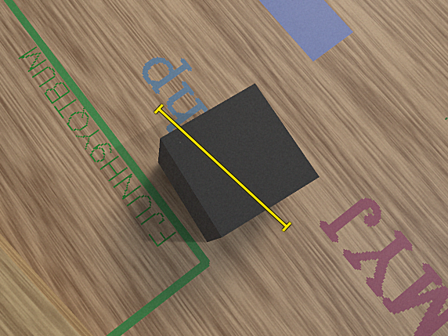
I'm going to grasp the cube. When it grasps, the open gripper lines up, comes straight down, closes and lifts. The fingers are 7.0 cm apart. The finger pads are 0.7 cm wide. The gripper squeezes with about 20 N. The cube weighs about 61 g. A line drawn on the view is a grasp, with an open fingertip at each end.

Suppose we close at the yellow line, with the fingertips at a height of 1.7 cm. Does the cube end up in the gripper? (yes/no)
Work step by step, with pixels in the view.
Open fingertips: [158, 108] and [286, 226]
Way in: clear.
The fingers overlap it by 2.4 cm from their tips.
Width at the pads: 4.3 cm
Once gripped, the pads press on it about 15° from head-on.
Weight: about 61 g
Center of mass: [229, 168], 0.2 cm horizontally from the middle of where it's gripped
The pads can hold that.
Answer: yes
